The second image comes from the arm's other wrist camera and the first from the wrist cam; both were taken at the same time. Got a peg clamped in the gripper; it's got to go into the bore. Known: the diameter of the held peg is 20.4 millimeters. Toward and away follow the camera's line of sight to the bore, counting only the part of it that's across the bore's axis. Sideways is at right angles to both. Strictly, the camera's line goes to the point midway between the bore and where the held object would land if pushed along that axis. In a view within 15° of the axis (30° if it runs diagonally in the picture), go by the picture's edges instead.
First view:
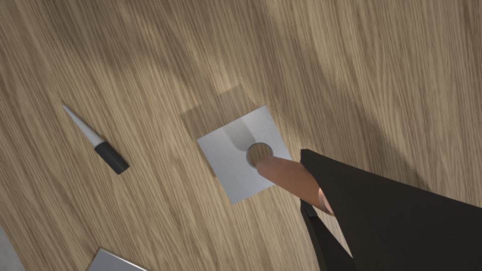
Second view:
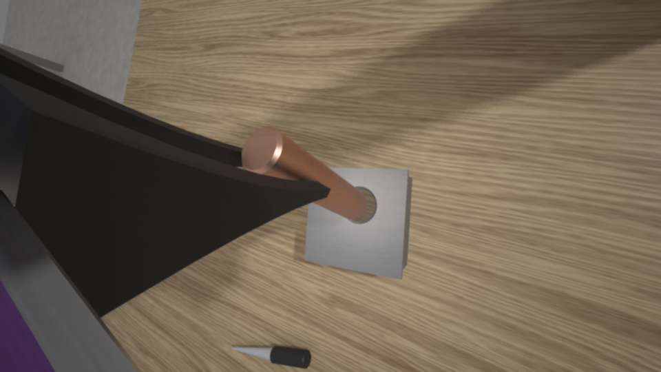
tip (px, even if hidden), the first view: [266, 165]
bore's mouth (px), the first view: [259, 155]
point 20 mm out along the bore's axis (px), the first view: [262, 161]
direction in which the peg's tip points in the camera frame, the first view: [-0.23, 0.01, 0.97]
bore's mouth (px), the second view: [358, 205]
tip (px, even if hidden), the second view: [352, 204]
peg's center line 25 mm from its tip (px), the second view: [336, 194]
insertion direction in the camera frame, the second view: [0.44, 0.05, 0.89]
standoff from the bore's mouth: 23 mm
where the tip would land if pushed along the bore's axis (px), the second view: [364, 204]
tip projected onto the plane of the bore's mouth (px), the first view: [262, 159]

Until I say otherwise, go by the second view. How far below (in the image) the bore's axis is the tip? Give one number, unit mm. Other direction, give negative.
-1

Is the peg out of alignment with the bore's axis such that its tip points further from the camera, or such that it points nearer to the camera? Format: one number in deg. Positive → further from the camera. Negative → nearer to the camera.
-1

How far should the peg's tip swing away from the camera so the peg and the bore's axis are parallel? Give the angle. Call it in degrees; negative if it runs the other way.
1

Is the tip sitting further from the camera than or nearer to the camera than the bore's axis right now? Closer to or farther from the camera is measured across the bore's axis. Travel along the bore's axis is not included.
nearer

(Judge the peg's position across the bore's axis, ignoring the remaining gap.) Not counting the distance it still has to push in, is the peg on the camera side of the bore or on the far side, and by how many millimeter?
On the camera side, 4 mm.
